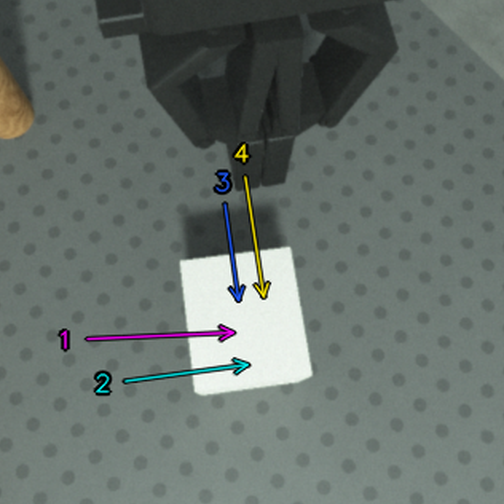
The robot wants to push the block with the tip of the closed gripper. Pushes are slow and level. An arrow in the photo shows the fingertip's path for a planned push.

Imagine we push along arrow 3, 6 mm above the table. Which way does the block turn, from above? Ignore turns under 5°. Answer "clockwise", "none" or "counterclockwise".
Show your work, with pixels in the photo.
The push goes from (224, 203) to (238, 300).
In the photo, it goes mostly down.
The center of mass is at (243, 325). Projected to the push's height, it's at (242, 330).
The push's line passes through the center of mass.
Pushing down, through the center of mass, slides it with almost no turn.
Answer: none
